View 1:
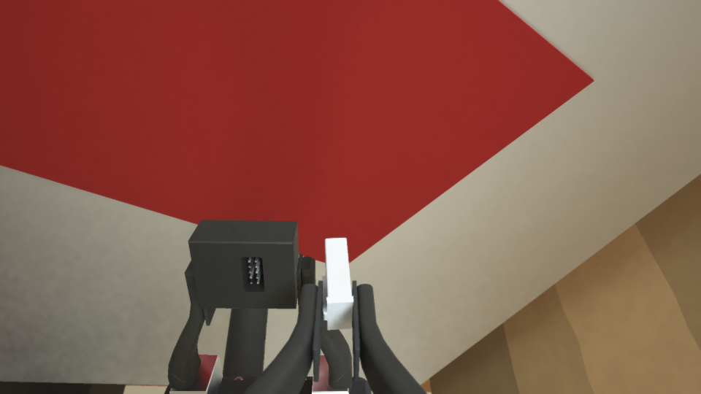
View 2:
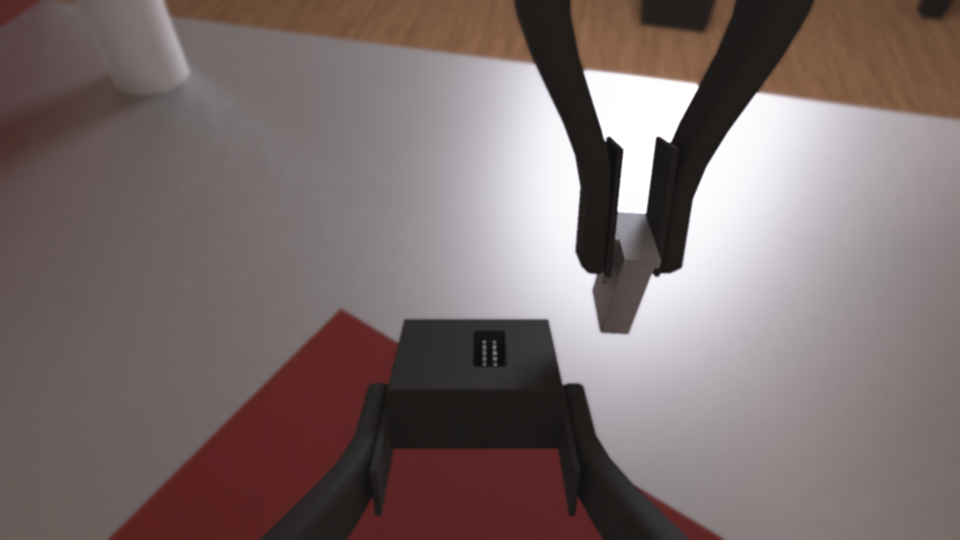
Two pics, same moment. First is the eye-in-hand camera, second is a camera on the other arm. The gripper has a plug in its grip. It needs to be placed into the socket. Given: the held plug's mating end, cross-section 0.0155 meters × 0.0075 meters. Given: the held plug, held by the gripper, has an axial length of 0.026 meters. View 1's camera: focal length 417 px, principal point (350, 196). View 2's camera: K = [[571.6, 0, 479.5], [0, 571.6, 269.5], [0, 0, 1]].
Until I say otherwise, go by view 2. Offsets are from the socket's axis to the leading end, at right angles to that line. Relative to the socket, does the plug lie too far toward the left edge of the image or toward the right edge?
It lies too far toward the right edge.
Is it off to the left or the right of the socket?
right
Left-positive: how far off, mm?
-29.0 mm
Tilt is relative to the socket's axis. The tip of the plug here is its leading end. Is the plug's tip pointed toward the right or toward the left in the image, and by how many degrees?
Toward the left, 7°
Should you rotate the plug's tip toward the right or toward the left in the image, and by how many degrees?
Toward the right, 7°
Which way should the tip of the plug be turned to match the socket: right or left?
Right
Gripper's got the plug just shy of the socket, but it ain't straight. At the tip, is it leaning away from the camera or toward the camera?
Away
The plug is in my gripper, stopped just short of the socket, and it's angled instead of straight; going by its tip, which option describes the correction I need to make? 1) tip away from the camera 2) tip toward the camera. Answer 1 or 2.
2
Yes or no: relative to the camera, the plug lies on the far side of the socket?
Yes
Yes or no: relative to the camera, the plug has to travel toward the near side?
Yes
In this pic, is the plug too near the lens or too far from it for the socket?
Too far
